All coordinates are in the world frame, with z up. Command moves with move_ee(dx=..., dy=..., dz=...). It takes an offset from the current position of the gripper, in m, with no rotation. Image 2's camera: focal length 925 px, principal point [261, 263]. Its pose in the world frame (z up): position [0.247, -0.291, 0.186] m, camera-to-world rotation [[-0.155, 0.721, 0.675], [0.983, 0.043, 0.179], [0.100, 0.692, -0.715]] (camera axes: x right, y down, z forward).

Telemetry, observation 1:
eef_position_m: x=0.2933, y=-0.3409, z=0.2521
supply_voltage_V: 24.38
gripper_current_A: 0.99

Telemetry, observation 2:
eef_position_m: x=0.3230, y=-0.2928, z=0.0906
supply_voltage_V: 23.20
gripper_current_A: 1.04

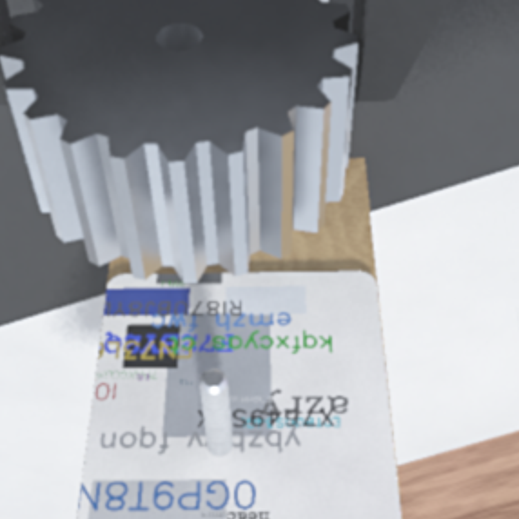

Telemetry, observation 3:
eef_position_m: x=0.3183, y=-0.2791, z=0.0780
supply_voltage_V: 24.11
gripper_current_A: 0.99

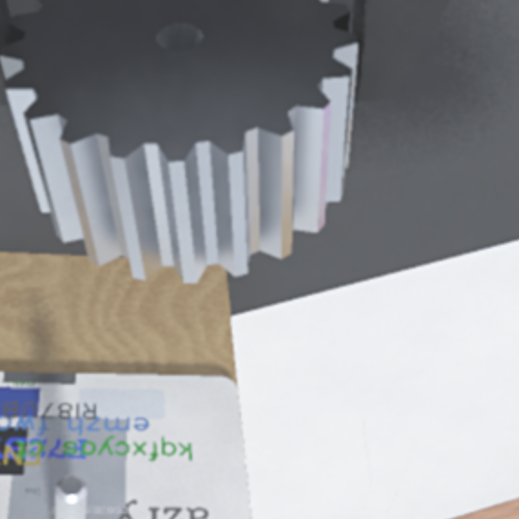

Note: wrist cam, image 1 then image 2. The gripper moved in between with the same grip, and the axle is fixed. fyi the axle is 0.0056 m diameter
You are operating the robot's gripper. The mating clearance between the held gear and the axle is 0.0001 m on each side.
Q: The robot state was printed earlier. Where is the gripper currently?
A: x=0.3183, y=-0.2791, z=0.0780
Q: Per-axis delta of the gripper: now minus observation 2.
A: x=-0.0047, y=0.0137, z=-0.0126
